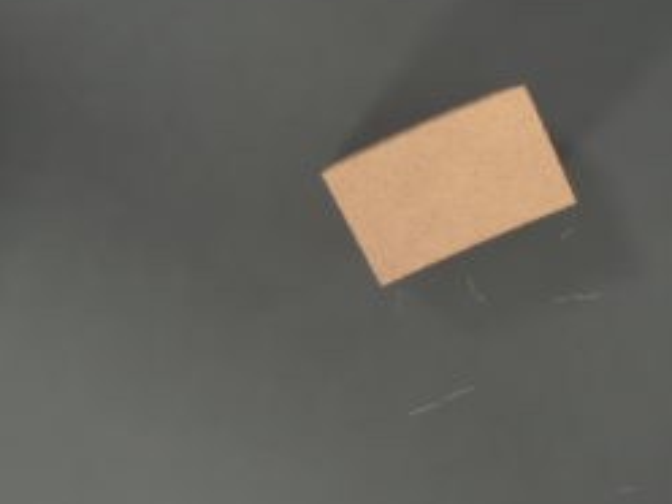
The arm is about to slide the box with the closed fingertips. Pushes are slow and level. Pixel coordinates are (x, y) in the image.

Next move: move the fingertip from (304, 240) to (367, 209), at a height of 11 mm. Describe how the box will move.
It slides along with almost no turn.
